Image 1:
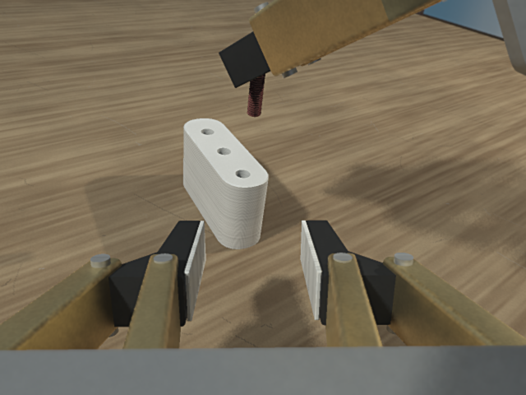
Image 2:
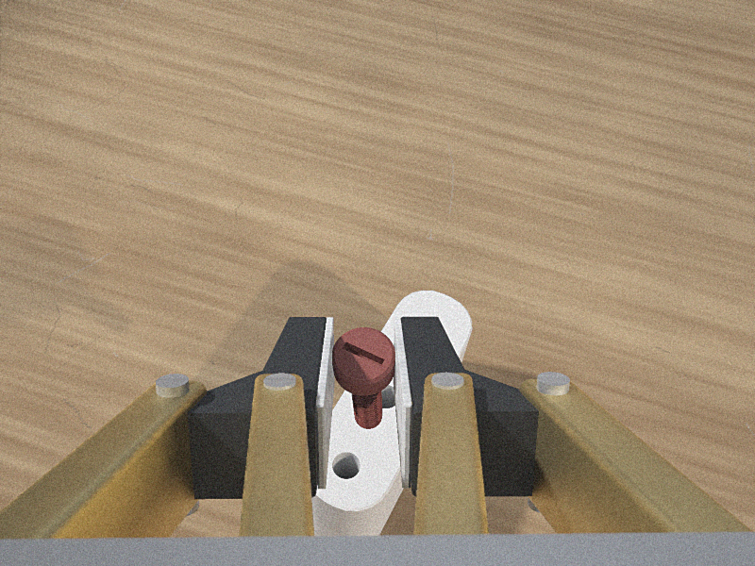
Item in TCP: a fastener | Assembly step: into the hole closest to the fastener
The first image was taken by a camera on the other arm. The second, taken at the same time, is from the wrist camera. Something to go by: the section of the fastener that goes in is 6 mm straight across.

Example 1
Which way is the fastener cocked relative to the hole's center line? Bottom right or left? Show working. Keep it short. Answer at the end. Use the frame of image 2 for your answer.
Bottom at (368, 416)
20 mm back along its center line: (365, 375)
If it were straight, that would be at (374, 371)
The difference has a component of 8.5 px left
At about 5.35 px/mm, that's 8.5 / 5.35 = 1.6 mm
Its top leans asin(1.6 / 20) = 5° that way, so its bottom points right
Answer: right
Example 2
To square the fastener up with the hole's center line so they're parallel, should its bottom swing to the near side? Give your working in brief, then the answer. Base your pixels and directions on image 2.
If it were straight, the fastener would be seen about 25° from end-on
It's seen about 22° from end-on
Its top leans 25 - 22 = 3° to the near side, so its bottom points to the far side
Answer: yes
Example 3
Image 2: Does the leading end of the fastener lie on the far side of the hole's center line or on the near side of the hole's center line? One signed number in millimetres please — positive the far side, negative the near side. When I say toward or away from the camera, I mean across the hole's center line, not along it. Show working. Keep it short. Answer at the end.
Image 2: bottom at (368, 416), hole at (346, 465)
Image 1: bottom at (253, 113), hole at (242, 173)
Let g be the gap along the axis, d the offset away from image 2's camera, and s the offset to the right in image 2
s ≈ 3.9 mm
In image 2 it looks 10.2 mm out along the axis: 0.36 g + 0.93 d - 0.03 s = 10.2
In image 1 it looks 25.2 mm out along the axis: 0.85 g + 0.33 d + 0.42 s = 25.2
Solving: g = 27.6 mm, d = 0.4 mm
Answer: 0.4
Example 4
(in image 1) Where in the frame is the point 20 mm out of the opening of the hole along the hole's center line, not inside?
(246, 133)
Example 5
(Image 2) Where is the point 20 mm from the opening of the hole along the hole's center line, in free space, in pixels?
(348, 431)
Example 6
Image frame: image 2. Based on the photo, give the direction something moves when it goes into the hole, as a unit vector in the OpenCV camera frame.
[-0.06, 0.58, 0.82]
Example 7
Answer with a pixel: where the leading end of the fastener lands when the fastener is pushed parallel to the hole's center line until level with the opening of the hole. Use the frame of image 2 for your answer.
(362, 465)
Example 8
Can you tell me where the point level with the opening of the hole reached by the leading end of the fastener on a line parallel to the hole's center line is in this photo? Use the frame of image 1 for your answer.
(247, 170)
